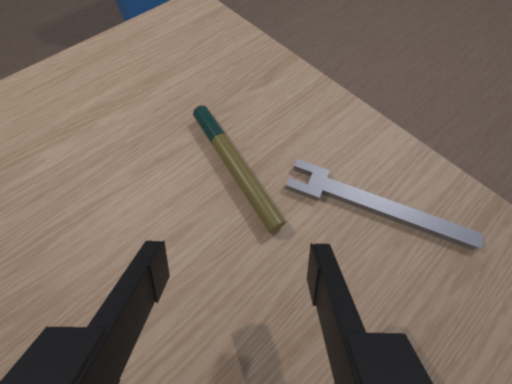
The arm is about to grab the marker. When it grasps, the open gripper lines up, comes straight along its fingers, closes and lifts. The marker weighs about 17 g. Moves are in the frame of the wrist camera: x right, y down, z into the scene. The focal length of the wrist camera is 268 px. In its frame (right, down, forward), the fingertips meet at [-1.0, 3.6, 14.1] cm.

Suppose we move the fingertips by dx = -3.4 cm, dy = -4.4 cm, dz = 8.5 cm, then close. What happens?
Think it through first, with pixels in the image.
Open fingertips: [160, 181] and [248, 182]
Their height above the table: 1.4 cm
Way in: a finger hits the marker at [259, 202].
Answer: A finger hits the marker on the way in.

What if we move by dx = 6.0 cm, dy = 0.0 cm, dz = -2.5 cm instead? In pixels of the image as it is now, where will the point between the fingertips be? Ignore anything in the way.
[373, 275]

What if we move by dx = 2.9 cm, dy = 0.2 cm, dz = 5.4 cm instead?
[282, 243]

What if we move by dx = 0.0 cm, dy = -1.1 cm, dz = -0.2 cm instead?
[237, 238]

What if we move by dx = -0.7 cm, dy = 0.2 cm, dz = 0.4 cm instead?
[226, 261]

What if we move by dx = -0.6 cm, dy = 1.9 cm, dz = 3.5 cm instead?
[232, 275]

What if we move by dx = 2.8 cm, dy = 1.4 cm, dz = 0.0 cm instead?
[291, 285]

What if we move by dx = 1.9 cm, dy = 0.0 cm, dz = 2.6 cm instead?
[270, 249]
